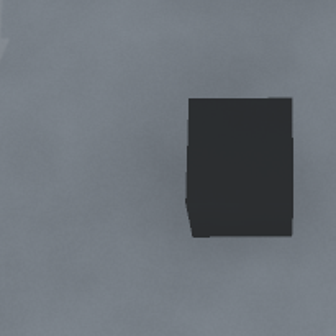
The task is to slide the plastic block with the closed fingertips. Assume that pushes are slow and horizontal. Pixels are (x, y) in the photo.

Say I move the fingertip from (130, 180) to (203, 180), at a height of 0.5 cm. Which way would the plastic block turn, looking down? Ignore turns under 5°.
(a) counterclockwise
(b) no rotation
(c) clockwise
b
